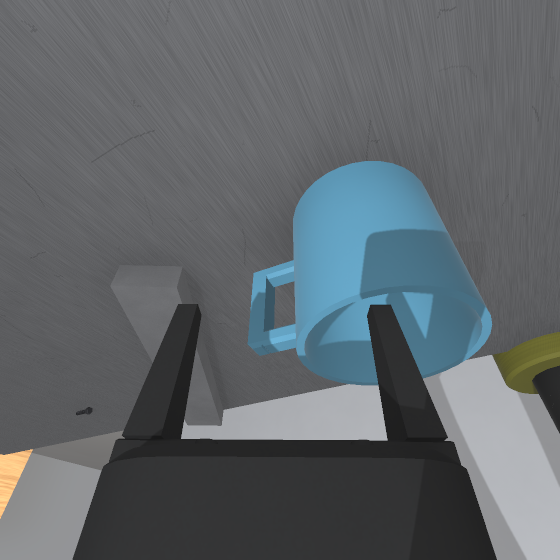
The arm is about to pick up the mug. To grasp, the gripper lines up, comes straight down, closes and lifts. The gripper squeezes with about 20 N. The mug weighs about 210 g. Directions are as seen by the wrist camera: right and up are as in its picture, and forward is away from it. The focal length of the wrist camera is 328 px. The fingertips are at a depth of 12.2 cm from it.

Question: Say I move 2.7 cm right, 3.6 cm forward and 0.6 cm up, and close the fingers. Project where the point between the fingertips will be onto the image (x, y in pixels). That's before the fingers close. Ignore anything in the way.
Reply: (339, 291)

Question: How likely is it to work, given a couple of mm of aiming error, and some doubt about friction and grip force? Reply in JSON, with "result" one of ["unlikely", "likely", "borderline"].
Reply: {"result": "likely"}
